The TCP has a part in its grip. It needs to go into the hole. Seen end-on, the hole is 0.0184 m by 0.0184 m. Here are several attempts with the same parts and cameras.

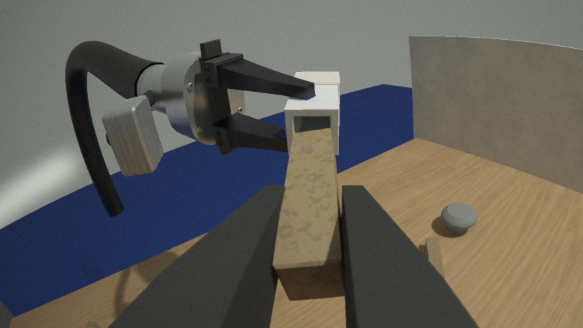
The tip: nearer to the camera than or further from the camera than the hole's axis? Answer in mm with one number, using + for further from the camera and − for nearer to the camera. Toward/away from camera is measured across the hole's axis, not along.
0.5
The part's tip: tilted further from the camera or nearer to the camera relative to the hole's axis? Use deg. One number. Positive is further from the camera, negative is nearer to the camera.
1
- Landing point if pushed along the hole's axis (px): (316, 134)
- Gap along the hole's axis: 12.3 mm

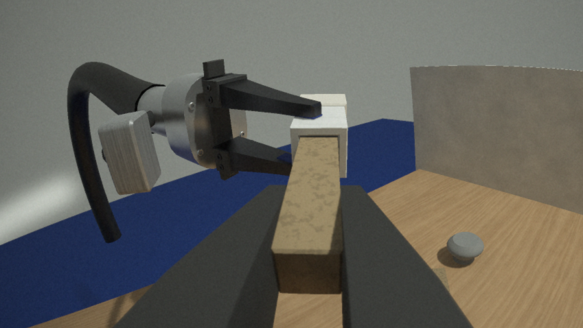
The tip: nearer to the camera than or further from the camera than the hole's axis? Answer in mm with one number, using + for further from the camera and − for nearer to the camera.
0.0
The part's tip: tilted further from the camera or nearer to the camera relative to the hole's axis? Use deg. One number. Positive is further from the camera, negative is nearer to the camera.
0
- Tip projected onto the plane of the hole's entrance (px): (319, 153)
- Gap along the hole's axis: 0.1 mm

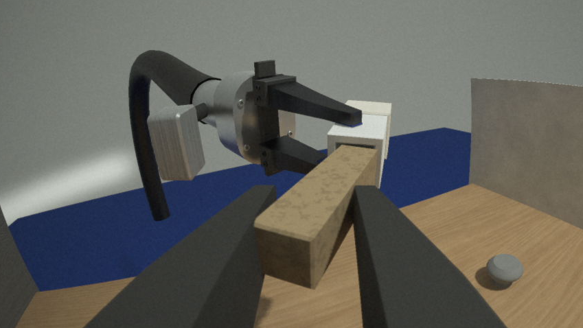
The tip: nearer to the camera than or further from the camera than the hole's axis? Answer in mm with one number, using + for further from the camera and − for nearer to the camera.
-0.7
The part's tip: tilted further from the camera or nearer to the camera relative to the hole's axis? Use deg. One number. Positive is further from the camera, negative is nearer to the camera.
4
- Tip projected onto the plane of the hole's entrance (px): (359, 162)
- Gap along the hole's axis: 1.9 mm

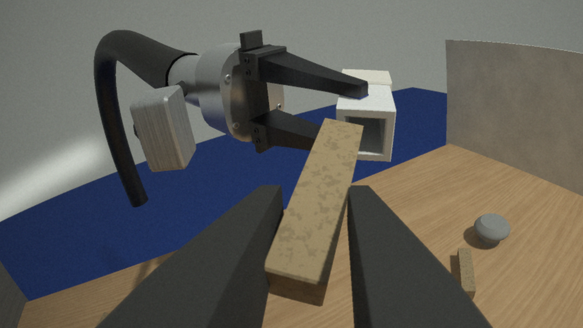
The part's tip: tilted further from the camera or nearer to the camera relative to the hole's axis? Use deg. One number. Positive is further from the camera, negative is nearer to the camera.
-7
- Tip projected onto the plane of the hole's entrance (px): (342, 134)
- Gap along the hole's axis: 1.9 mm
